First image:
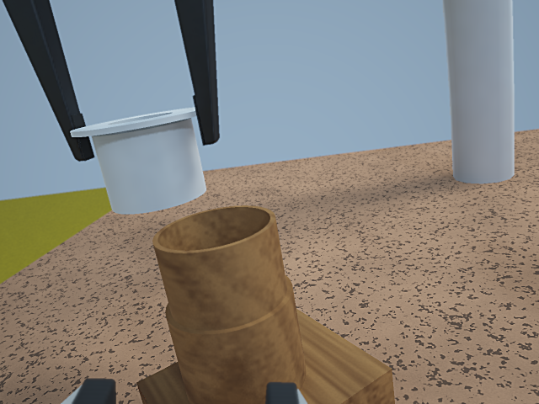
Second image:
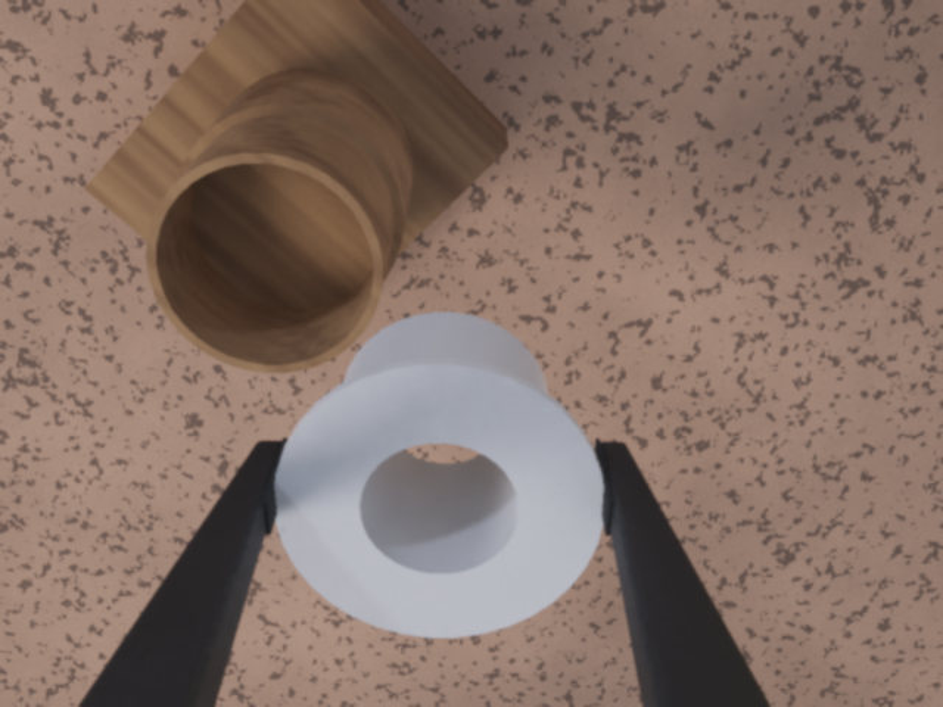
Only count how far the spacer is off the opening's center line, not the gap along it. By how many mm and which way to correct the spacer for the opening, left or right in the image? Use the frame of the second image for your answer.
38 mm left
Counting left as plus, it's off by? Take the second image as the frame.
-38 mm
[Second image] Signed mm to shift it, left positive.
38 mm
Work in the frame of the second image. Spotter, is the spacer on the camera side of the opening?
No
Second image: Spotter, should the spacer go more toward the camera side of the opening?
Yes
